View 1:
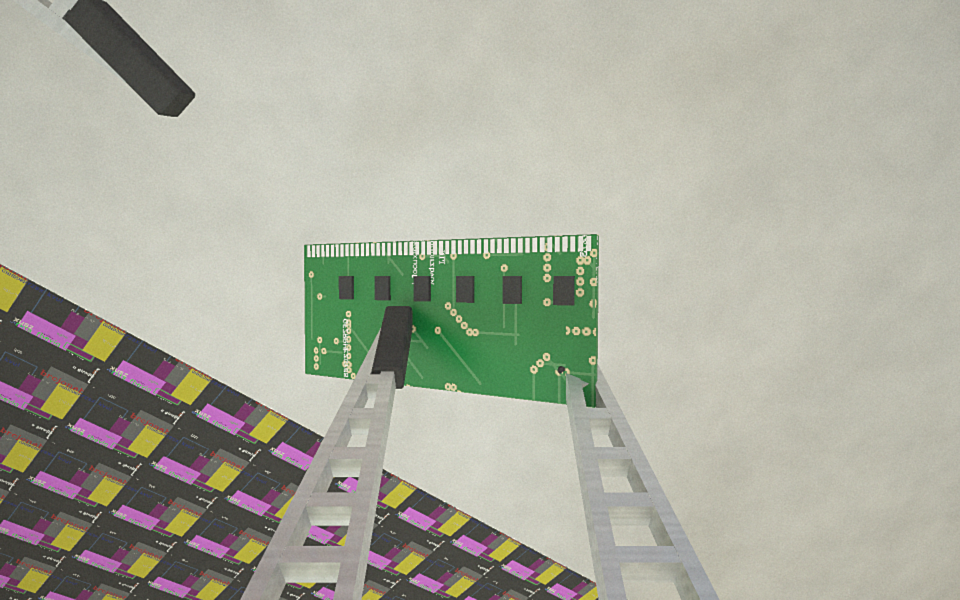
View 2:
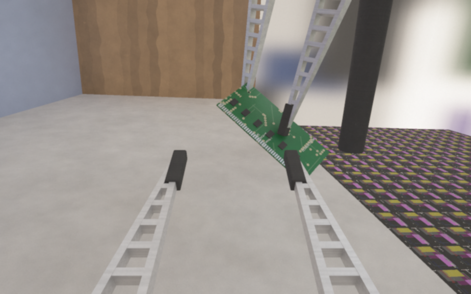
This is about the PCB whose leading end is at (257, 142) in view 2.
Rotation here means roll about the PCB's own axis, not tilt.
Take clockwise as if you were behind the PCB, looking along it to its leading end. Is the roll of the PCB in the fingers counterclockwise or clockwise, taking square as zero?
Counterclockwise
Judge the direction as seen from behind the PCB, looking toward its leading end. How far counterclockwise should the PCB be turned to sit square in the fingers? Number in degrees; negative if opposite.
-29
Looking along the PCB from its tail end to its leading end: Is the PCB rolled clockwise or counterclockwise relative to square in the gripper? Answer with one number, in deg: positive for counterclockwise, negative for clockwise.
+29
